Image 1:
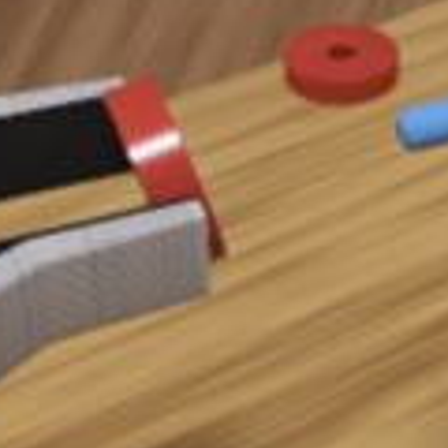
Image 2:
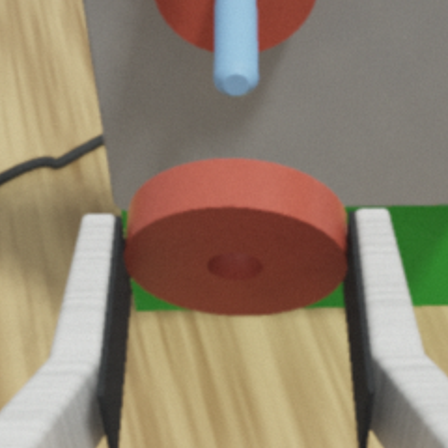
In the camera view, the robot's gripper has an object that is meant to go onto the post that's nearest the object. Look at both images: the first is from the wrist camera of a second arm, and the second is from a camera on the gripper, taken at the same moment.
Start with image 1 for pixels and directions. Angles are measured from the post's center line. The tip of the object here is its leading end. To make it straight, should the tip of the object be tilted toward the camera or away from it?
The tip should be tilted 11° away from the camera.
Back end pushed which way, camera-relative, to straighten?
Toward the camera.
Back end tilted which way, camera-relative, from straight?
Away from the camera.
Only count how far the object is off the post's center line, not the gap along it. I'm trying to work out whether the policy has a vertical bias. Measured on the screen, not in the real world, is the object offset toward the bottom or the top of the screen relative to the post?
Top
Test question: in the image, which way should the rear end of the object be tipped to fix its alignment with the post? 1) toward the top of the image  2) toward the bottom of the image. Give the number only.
1
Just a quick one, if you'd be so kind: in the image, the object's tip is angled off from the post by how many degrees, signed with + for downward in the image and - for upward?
-9°
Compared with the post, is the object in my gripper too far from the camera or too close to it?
It's too close to the camera.
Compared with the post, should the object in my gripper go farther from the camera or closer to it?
It should go farther from the camera.
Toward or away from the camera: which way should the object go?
Away from the camera
